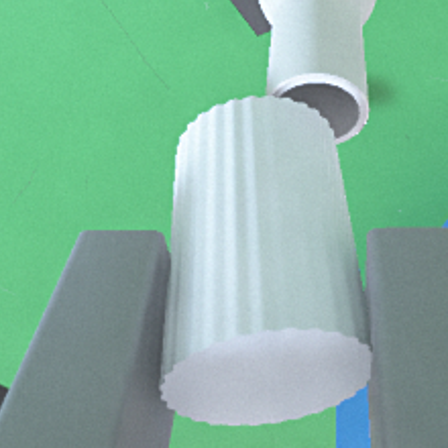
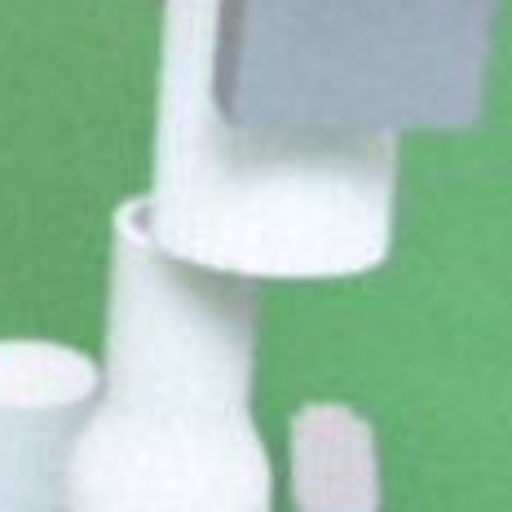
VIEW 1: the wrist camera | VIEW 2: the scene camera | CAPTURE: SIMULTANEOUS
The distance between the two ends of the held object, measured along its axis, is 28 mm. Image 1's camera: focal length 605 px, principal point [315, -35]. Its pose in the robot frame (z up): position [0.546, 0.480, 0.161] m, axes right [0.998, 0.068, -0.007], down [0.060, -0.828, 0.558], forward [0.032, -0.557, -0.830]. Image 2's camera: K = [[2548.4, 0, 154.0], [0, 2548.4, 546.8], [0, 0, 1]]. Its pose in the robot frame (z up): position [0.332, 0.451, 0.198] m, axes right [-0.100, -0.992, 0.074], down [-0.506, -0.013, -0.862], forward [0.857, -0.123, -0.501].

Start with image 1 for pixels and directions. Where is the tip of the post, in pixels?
[316, 113]

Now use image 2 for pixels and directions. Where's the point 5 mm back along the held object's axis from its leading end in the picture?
[272, 186]

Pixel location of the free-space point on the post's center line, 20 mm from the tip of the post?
[208, 13]

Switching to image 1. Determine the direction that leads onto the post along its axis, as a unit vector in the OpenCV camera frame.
[0.01, -0.56, 0.83]

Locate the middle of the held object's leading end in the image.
[257, 150]

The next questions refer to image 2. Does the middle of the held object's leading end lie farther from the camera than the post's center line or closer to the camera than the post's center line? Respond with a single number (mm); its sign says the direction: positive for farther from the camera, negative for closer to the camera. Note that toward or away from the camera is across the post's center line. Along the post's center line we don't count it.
-6.5

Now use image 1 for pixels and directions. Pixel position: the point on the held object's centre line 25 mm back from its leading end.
[269, 350]

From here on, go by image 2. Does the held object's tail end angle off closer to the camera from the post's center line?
no

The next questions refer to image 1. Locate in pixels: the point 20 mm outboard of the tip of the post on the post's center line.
[315, 258]

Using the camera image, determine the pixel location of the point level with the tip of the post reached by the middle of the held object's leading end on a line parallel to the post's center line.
[258, 141]

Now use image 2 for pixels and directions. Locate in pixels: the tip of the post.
[190, 221]

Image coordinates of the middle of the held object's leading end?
[268, 240]

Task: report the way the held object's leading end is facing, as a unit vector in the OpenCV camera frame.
[-0.07, 0.92, 0.38]

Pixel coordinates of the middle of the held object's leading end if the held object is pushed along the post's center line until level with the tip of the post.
[266, 256]
